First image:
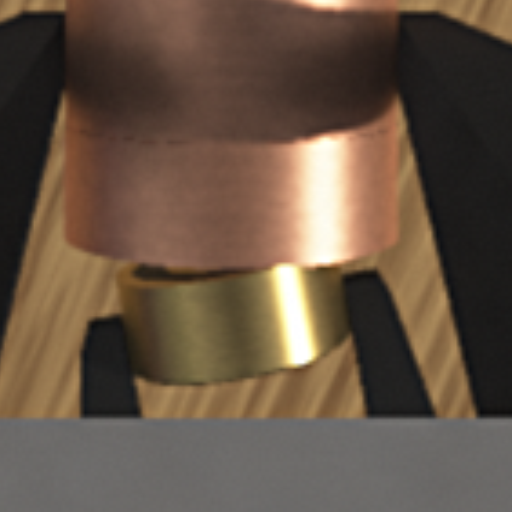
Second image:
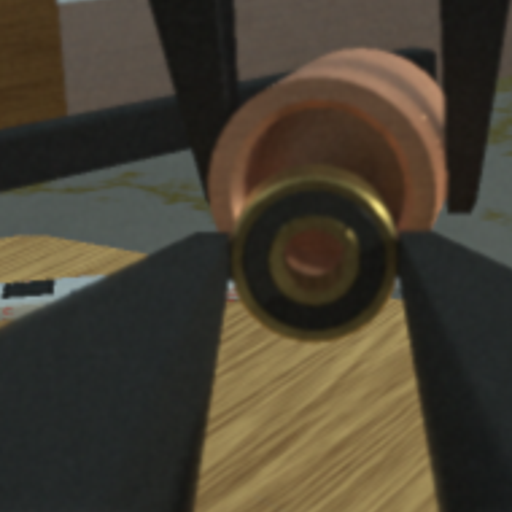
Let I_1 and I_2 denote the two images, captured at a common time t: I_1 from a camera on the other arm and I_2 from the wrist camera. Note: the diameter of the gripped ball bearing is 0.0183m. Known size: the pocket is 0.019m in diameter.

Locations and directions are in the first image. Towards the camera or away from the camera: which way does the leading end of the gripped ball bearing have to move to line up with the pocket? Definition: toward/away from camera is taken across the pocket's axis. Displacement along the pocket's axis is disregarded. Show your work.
The first image: leading end at (225, 256), pocket at (231, 234)
The second image: leading end at (313, 244), pocket at (321, 191)
Let g be the gap along the axis, d the offset away from the first image's camera, and s the offset to the right in the first image
s ≈ -0.5 mm
In the first image it looks 1.7 mm out along the axis: 0.98 g - 0.18 d = 1.7
In the second image it looks 5.0 mm out along the axis: 0.25 g + 0.72 d - 0.64 s = 5.0
Solving: g = 2.8 mm, d = 5.5 mm
Final answer: towards
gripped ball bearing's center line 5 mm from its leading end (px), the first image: (236, 316)
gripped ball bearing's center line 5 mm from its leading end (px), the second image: (314, 254)
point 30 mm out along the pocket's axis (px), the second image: (267, 253)
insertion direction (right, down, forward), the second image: [0.19, -0.15, 0.97]
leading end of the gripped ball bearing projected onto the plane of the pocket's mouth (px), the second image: (318, 238)
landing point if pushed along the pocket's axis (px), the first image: (225, 221)
